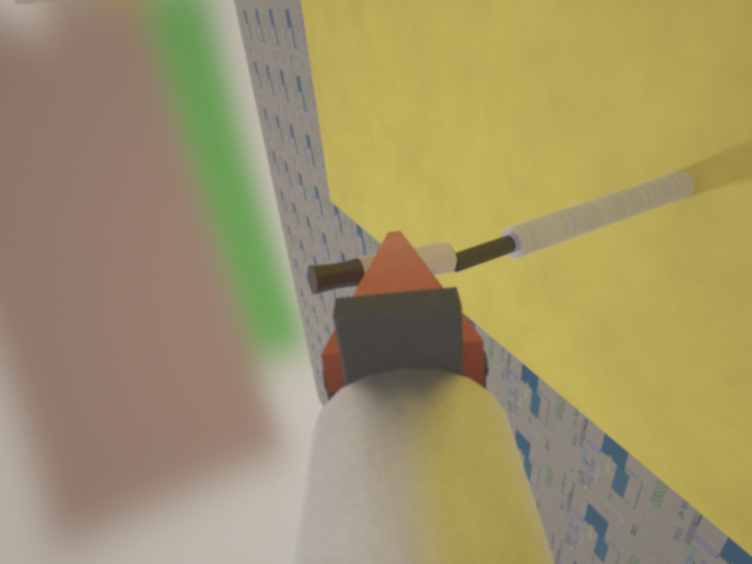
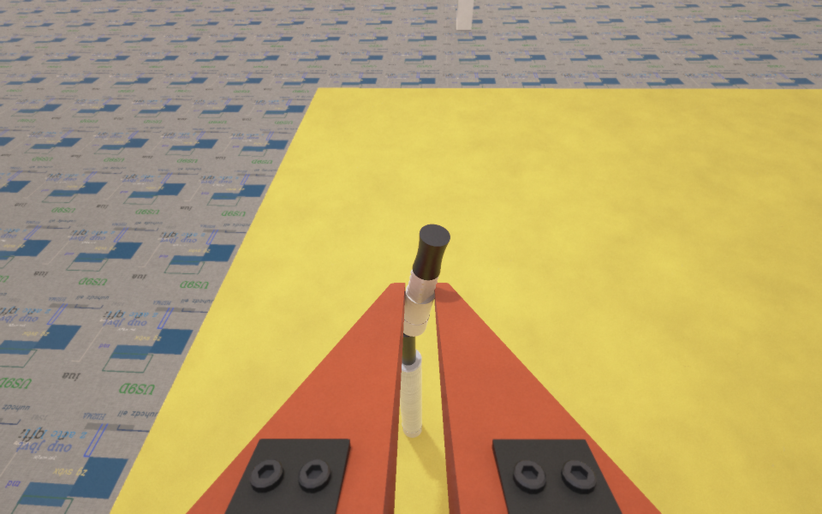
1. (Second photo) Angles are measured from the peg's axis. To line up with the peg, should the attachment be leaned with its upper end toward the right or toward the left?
Its upper end should be leaned toward the left.
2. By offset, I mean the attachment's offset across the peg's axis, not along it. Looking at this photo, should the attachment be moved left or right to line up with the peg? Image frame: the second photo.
It should be moved left.
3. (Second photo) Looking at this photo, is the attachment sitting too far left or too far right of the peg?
It's sitting too far right.
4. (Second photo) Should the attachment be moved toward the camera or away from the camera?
toward the camera
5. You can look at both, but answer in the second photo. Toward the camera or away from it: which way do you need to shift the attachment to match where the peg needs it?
Toward
